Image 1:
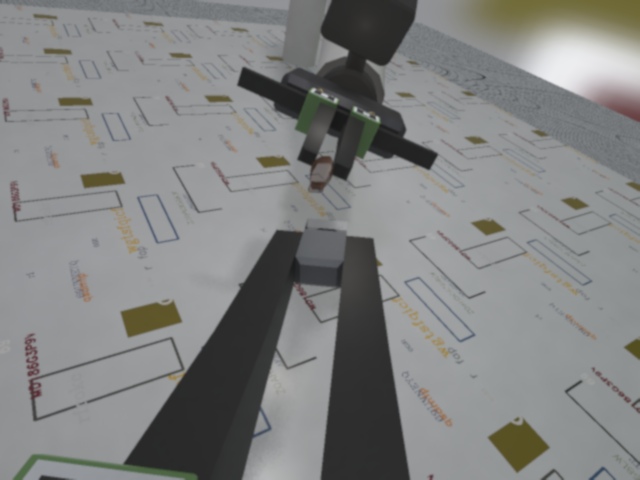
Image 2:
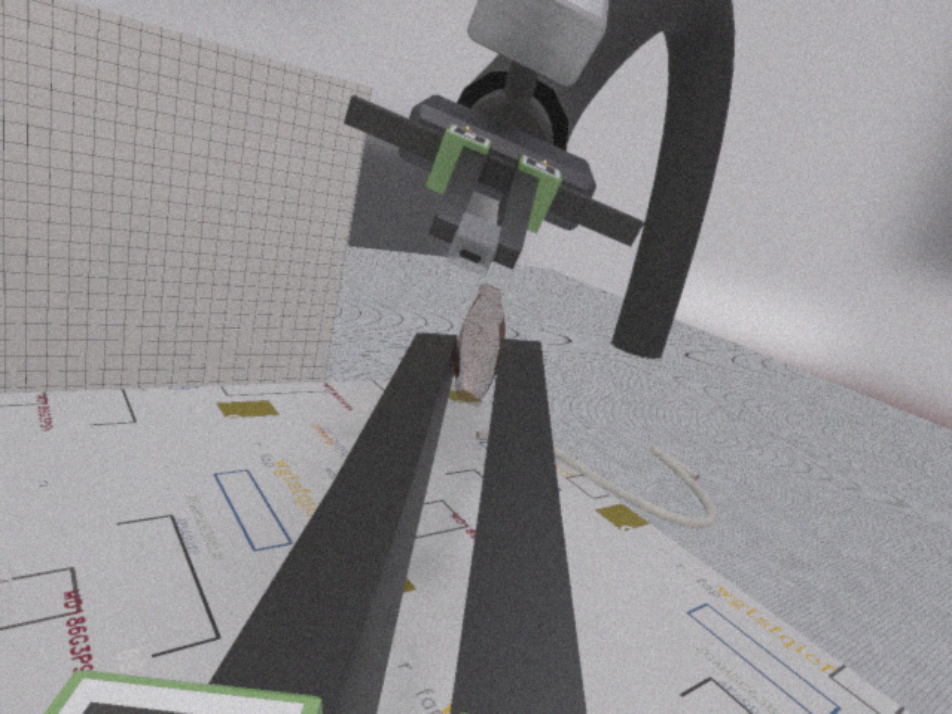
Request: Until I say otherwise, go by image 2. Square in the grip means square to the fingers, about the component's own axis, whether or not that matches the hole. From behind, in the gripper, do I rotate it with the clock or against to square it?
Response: against

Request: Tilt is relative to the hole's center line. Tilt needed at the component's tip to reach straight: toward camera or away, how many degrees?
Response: Away, 2°

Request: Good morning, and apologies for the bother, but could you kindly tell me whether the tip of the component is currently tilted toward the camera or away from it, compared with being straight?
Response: Toward

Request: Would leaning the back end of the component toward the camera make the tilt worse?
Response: No

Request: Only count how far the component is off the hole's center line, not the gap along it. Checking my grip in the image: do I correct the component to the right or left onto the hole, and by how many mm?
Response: Left, 7 mm

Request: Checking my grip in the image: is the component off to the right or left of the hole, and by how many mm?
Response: Right, 7 mm

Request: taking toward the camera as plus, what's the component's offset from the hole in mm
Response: +2 mm

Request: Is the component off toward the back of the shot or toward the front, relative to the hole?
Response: Toward the front

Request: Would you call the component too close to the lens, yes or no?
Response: Yes
